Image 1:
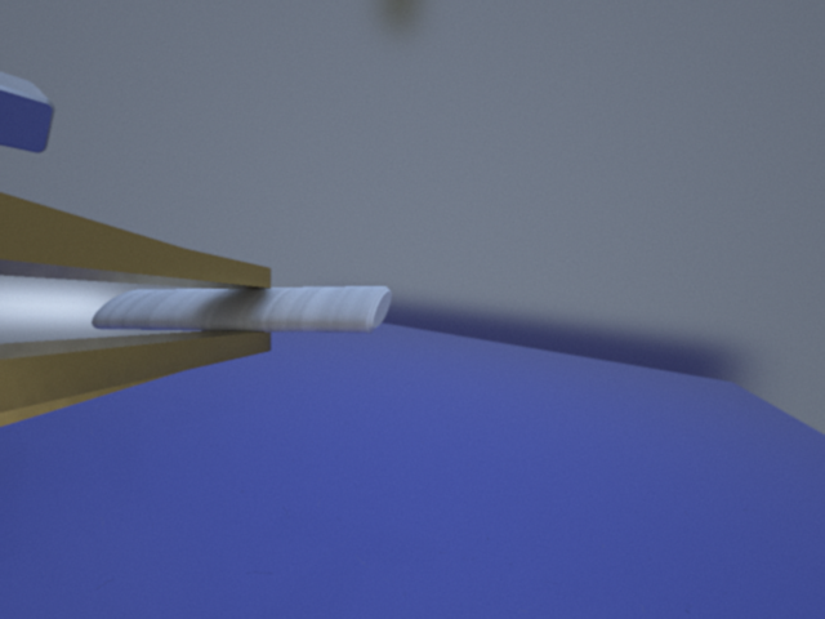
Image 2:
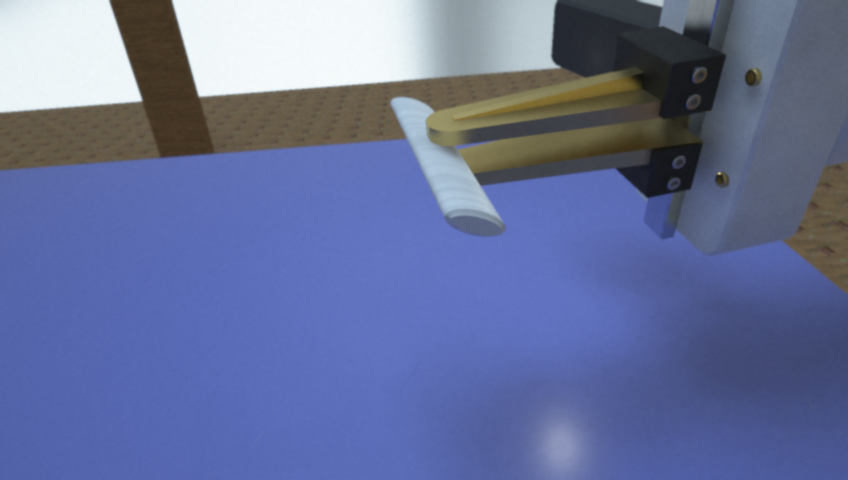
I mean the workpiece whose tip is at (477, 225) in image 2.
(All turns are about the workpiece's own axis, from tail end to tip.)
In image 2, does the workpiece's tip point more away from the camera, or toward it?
Toward
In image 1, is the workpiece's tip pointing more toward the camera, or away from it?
Away
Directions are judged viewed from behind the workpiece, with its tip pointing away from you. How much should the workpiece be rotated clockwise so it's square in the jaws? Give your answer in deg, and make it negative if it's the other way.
29.5
